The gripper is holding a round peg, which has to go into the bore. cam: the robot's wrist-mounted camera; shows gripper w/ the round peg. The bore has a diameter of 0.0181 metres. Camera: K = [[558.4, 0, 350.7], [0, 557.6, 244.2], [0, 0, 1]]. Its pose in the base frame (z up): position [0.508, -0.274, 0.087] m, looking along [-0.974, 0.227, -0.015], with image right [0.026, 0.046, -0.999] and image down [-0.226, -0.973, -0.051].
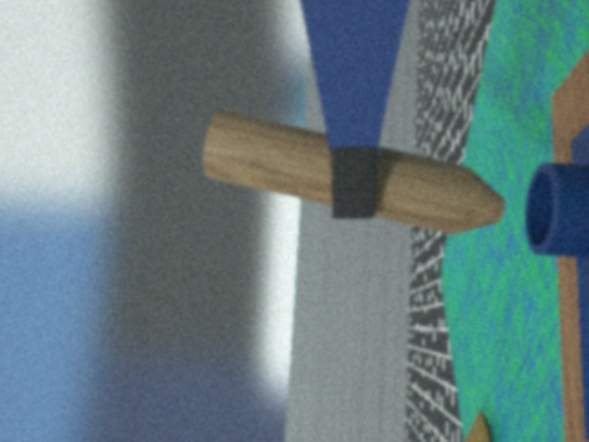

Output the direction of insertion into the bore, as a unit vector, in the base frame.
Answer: [0.00, 0.00, -1.00]

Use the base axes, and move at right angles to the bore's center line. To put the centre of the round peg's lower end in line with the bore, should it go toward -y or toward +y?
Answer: +y

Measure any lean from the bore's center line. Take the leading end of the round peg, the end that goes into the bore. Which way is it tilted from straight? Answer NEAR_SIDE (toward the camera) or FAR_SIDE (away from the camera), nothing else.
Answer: NEAR_SIDE

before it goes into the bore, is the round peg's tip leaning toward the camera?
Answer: yes

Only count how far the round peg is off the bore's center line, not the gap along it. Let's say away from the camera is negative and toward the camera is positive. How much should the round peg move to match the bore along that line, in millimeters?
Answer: -3.1 mm

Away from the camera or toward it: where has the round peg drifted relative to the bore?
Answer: Toward it

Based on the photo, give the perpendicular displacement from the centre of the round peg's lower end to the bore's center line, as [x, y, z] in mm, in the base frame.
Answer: [-2.7, 1.8, 0.0]

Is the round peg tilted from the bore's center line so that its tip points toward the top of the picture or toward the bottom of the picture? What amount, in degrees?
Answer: 10° down
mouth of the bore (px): (539, 208)
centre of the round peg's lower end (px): (501, 210)
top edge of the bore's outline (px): (542, 172)
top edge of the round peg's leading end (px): (504, 198)
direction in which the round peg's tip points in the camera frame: [0.97, 0.23, -0.02]
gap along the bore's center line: 10.3 mm
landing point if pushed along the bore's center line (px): (543, 213)
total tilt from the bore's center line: 11°
